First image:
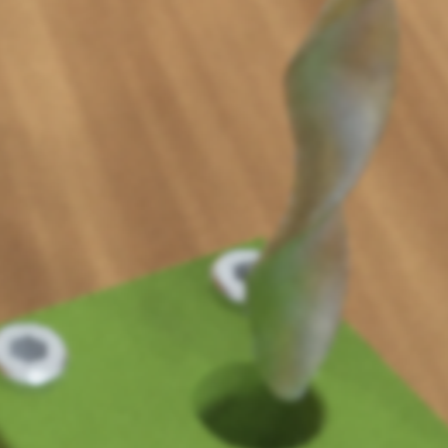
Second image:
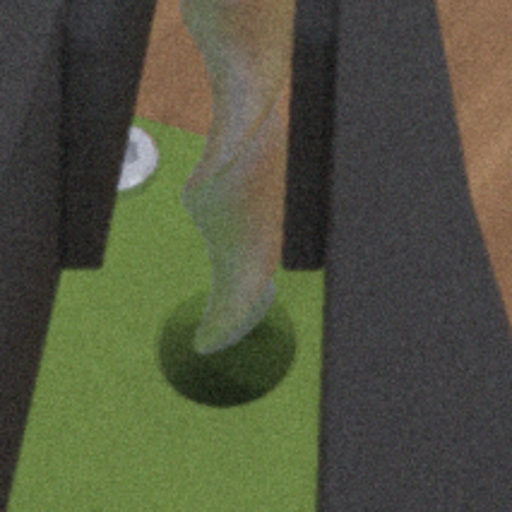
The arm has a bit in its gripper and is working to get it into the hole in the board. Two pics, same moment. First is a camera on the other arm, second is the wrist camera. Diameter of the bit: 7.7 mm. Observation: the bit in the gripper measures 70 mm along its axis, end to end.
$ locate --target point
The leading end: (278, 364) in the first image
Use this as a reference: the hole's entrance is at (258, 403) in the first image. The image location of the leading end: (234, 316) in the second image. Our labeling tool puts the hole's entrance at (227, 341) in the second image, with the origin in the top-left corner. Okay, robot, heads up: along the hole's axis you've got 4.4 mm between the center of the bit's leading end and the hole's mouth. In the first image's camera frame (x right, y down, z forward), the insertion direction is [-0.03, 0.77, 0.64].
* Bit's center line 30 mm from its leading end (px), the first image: (347, 46)
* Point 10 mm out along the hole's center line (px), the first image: (278, 309)
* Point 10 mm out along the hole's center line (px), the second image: (229, 262)
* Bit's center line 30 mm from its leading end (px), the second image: (239, 45)
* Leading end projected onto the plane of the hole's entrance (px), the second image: (234, 350)
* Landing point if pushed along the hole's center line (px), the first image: (269, 404)
